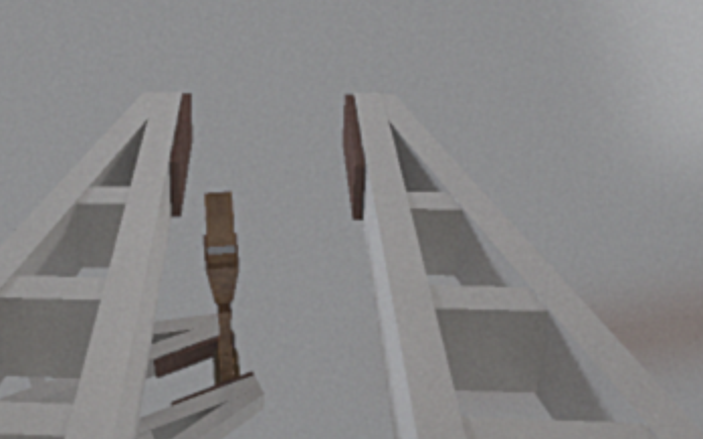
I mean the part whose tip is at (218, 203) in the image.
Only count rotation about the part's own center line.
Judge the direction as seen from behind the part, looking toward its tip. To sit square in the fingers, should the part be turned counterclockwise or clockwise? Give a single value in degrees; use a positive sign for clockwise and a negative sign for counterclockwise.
19

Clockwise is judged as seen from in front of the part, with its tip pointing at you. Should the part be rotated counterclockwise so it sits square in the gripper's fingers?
yes

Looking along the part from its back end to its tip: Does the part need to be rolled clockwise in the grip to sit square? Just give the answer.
yes

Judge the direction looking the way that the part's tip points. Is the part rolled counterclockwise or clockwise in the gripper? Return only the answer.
counterclockwise
